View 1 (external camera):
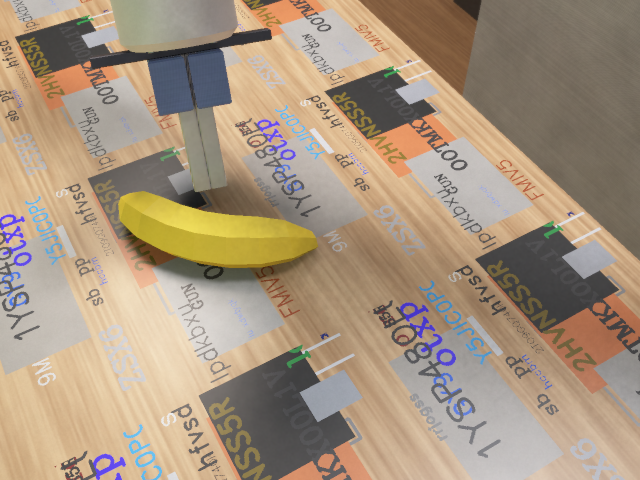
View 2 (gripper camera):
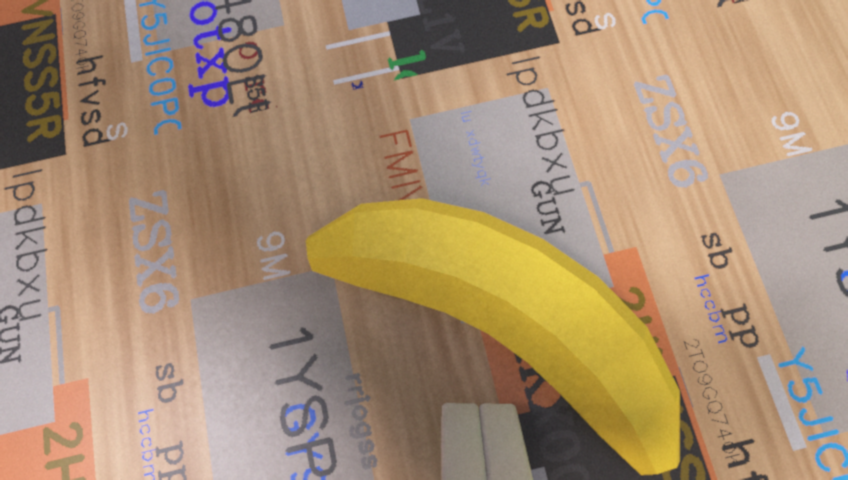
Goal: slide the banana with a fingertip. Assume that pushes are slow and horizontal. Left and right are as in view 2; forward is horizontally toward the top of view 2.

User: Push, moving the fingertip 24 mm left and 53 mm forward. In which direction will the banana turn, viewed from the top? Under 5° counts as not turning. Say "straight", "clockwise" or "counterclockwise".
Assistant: clockwise

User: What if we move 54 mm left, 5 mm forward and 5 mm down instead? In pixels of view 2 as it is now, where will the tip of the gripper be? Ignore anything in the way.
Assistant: [288, 417]

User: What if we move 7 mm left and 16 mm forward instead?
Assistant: [451, 374]

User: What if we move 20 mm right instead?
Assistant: [552, 436]

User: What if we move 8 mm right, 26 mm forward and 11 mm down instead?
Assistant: [501, 342]
